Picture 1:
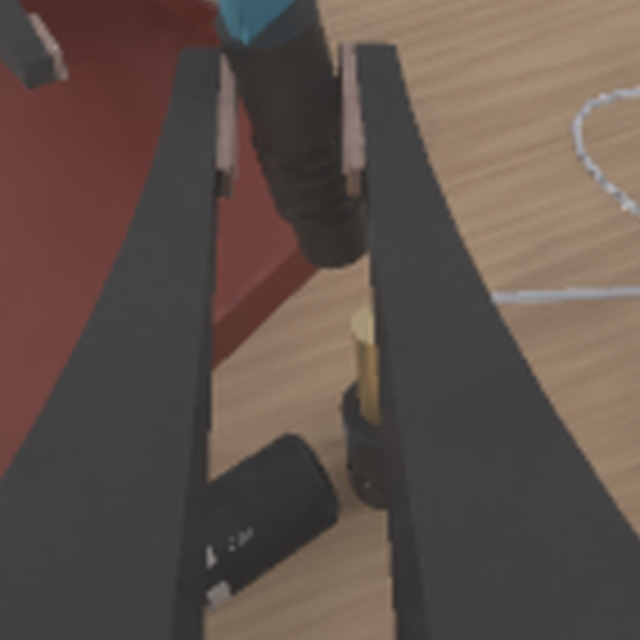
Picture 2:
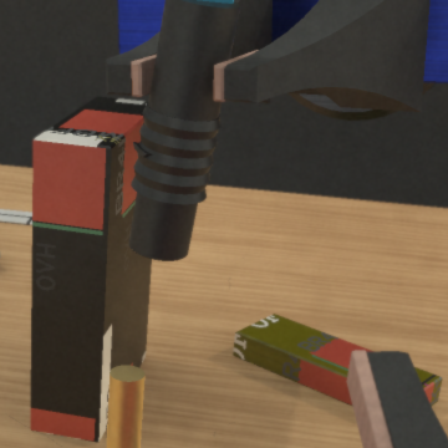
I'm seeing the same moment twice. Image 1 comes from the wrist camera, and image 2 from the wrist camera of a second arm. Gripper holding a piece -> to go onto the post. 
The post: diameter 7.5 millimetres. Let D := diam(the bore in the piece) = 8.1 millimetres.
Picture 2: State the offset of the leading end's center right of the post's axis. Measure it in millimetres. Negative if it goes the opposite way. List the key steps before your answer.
Leading end at (158, 248), post at (127, 373)
Gap along the axis ≈ 28.8 mm
Pushed straight on, it lands at (149, 375)
Its miss has a component of 22.5 px right
Scale that way ≈ 4.7 px/mm
Offset = 22.5 / 4.7 = 4.8 mm
=> +4.8
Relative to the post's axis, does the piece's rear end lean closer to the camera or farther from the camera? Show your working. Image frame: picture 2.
If it were straight, the piece would be seen about 70° from end-on
It's seen about 67° from end-on
Its rear end leans 70 - 67 = 3° closer to the camera, so its leading end points farther from the camera
=> closer
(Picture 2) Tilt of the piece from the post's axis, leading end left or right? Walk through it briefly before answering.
Leading end at (158, 248)
30 mm back along its center line: (184, 103)
If it were straight, that would be at (167, 99)
The difference has a component of 16.7 px right
At about 5.32 px/mm, that's 16.7 / 5.32 = 3.1 mm
Its rear end leans asin(3.1 / 30) = 6° that way, so its leading end points left
=> left
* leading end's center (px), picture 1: (336, 237)
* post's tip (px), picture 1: (372, 324)
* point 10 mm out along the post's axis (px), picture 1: (369, 293)
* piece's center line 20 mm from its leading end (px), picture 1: (311, 157)
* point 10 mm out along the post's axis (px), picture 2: (129, 330)
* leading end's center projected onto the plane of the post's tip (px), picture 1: (347, 334)
